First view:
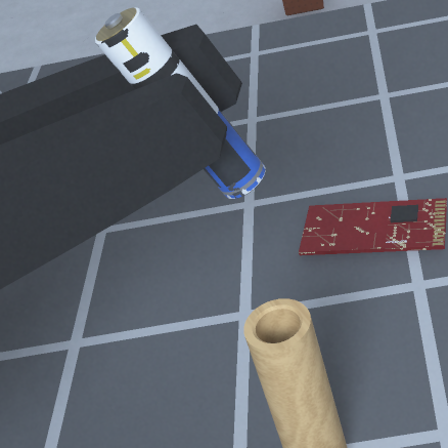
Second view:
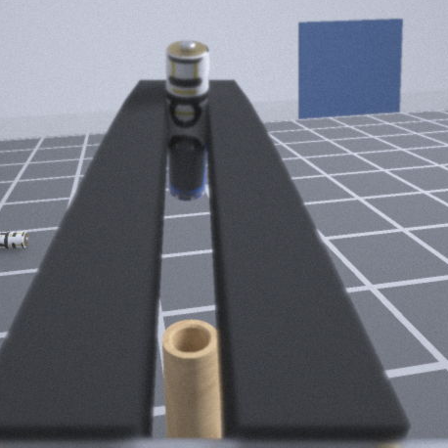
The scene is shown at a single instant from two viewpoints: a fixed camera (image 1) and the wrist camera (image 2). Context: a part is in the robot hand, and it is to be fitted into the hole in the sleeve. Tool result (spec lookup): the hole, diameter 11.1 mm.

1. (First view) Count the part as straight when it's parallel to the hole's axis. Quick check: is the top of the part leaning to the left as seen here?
Yes.
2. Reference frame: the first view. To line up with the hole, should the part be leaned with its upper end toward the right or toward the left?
Its upper end should be leaned toward the right.
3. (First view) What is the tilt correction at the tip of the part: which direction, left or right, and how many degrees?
Left, 20°
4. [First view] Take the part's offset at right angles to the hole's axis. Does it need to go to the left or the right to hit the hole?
left
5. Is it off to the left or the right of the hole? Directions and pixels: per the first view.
right
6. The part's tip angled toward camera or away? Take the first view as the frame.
toward
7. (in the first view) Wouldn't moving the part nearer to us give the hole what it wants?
No
